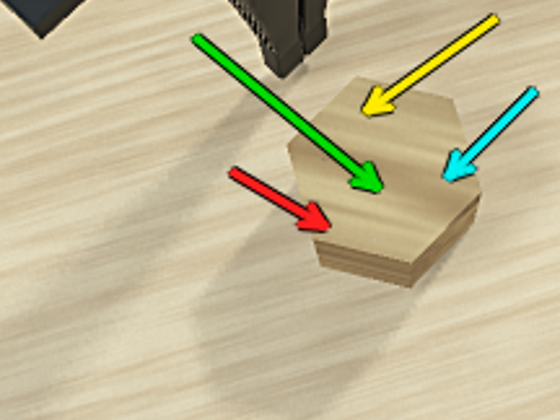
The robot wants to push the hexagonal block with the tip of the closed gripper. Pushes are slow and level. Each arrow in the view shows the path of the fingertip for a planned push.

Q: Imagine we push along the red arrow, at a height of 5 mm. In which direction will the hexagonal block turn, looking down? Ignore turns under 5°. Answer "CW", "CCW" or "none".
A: CCW
